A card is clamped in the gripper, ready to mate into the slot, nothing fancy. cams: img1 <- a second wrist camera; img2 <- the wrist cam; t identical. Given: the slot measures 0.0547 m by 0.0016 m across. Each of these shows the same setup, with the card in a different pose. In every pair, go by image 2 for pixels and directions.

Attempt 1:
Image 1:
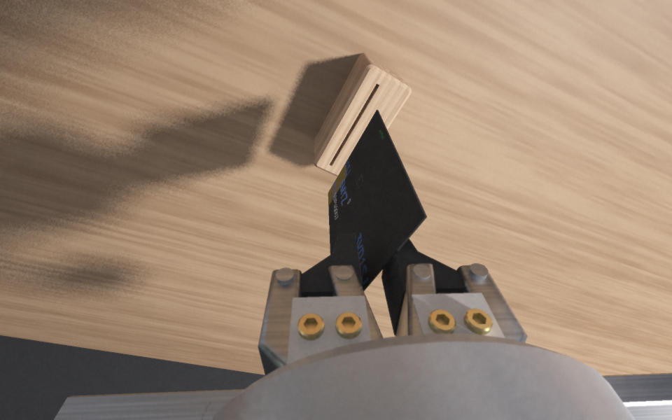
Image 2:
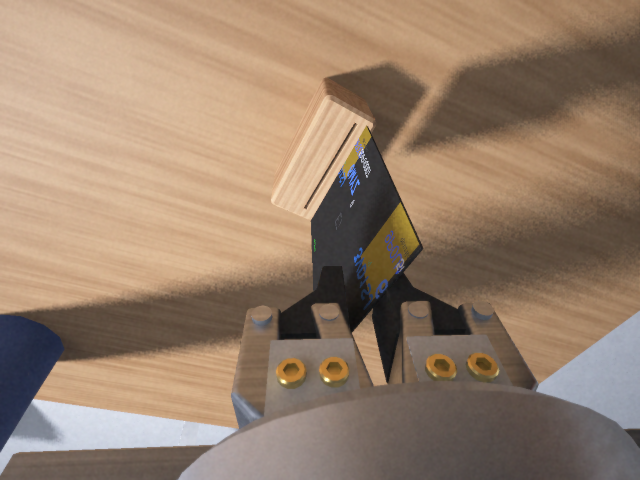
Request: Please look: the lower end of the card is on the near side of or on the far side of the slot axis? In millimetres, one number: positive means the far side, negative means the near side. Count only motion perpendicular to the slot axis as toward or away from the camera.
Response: -5.9
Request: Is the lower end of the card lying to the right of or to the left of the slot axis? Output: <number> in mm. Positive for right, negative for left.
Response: 3.3
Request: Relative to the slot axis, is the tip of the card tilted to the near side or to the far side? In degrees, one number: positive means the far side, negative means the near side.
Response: 1
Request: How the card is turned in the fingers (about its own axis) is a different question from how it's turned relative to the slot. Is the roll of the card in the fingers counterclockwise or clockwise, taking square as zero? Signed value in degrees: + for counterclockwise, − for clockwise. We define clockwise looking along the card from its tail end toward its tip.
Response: -27
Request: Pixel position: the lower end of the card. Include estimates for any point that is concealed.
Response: [336, 177]
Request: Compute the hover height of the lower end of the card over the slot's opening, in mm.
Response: 21.8 mm

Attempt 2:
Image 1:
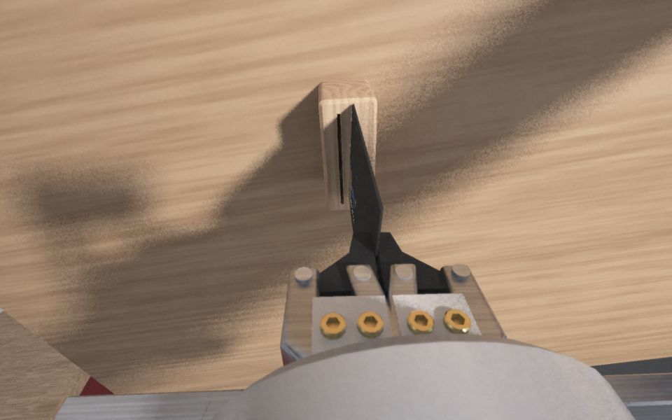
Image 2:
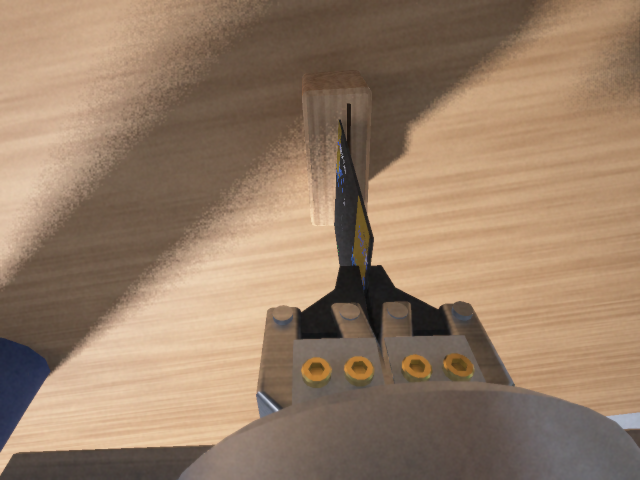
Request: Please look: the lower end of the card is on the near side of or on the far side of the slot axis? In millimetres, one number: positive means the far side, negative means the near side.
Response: 4.3
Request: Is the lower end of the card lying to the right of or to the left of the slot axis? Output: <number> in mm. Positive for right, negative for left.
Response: -6.5
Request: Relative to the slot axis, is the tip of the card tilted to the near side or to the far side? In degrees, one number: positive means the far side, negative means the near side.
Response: 0
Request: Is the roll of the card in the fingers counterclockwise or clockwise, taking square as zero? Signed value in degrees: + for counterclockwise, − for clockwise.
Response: 0
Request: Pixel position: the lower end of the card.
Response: [337, 177]
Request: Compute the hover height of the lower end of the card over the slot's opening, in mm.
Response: 0.9 mm

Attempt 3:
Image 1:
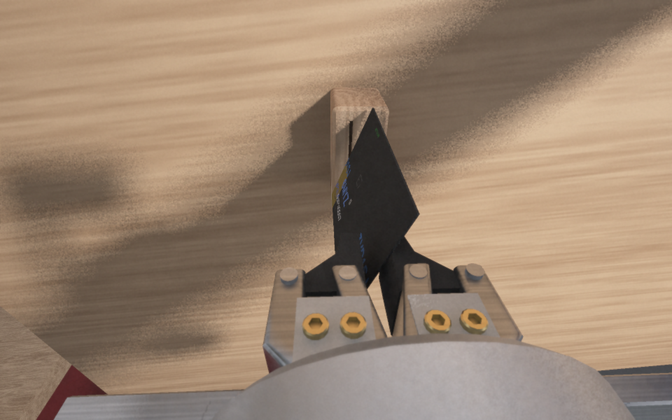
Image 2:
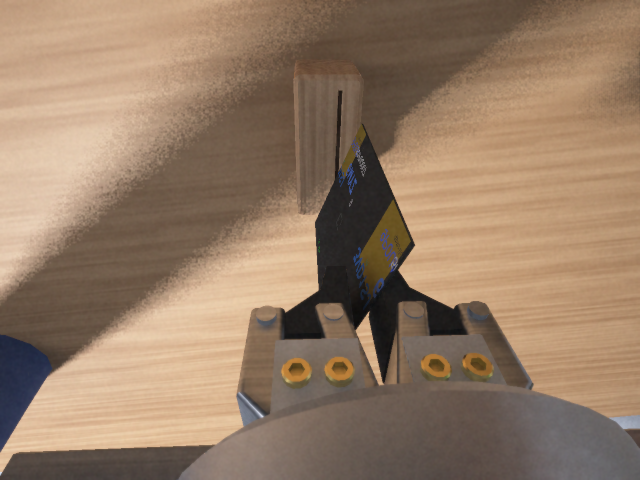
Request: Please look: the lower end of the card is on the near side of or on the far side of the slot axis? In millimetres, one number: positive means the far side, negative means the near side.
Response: 10.0
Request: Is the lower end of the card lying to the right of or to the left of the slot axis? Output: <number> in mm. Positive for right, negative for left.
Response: -2.4
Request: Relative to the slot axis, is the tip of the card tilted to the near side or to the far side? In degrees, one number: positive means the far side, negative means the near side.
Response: 0
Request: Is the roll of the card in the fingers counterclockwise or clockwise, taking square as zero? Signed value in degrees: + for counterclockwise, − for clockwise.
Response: -21
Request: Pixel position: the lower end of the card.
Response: [337, 177]
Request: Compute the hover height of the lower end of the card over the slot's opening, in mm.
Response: 3.6 mm

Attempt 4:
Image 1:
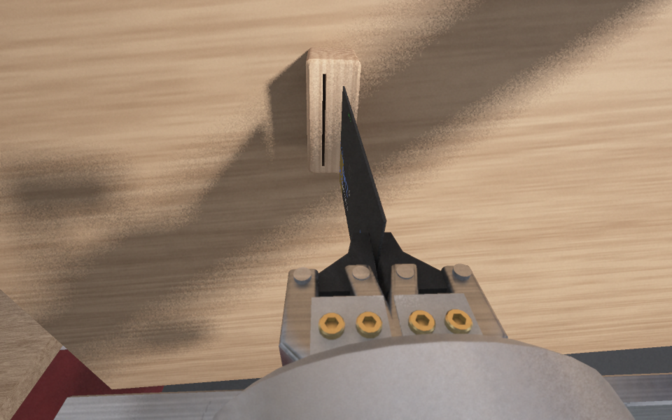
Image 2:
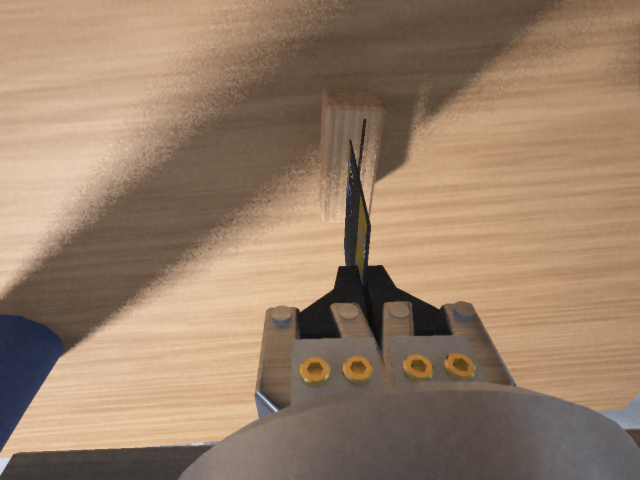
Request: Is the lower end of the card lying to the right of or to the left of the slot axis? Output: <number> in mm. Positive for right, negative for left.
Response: -9.2
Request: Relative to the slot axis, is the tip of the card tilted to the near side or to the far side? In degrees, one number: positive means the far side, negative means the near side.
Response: 8
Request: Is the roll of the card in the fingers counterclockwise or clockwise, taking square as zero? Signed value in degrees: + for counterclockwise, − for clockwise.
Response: 0
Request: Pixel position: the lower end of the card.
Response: [347, 195]
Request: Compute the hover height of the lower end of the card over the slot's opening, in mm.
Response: 24.4 mm

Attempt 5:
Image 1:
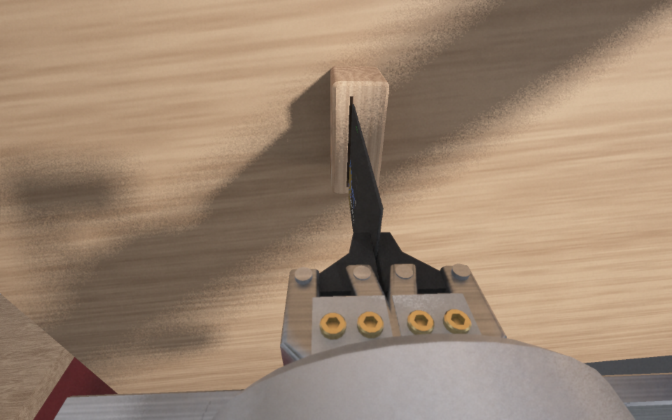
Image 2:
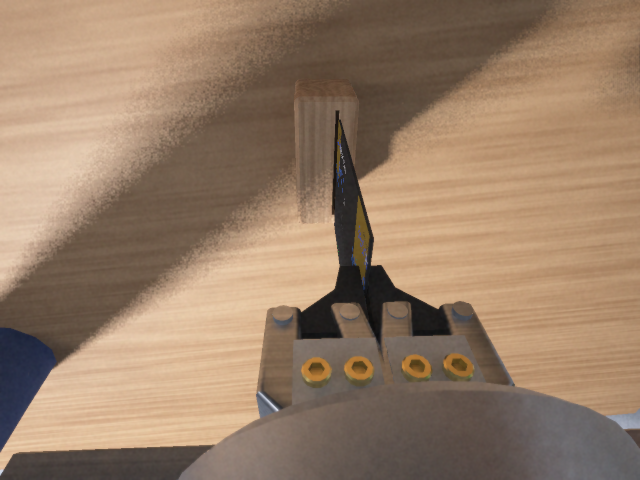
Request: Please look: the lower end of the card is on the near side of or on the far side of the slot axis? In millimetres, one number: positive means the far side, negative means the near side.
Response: 0.0
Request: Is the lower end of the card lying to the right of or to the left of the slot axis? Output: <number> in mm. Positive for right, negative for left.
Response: 0.0
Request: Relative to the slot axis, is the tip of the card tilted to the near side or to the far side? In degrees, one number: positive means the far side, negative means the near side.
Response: 0
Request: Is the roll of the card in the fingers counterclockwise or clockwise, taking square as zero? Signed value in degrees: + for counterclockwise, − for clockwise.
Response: 0
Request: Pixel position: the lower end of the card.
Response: [337, 177]
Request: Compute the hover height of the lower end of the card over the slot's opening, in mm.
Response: 10.6 mm

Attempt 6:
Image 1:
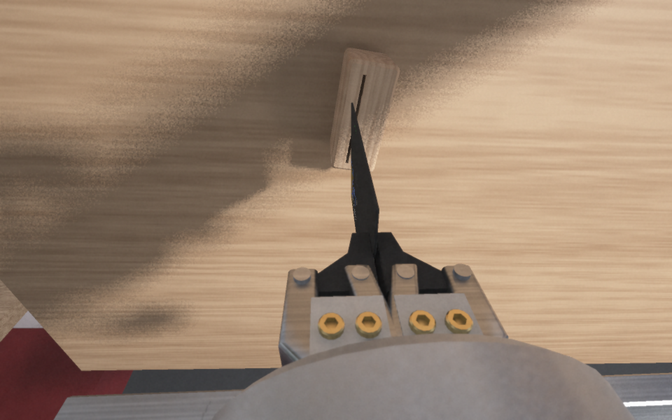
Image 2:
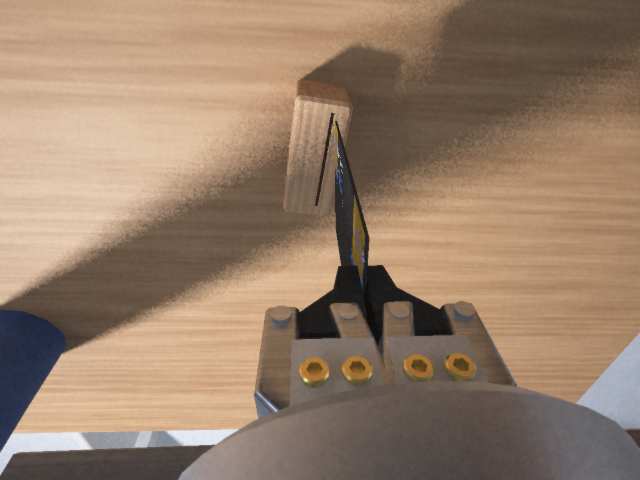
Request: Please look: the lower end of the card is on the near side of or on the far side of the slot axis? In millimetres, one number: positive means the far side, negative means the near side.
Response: -4.8
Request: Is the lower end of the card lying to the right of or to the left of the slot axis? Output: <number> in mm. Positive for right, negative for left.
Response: 4.8
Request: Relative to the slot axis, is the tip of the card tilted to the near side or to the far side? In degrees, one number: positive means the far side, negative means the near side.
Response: 0
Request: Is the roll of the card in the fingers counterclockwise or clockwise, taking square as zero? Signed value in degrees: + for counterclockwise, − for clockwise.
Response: 2
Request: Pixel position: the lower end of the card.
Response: [336, 178]
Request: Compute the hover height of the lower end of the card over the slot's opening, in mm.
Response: 29.7 mm
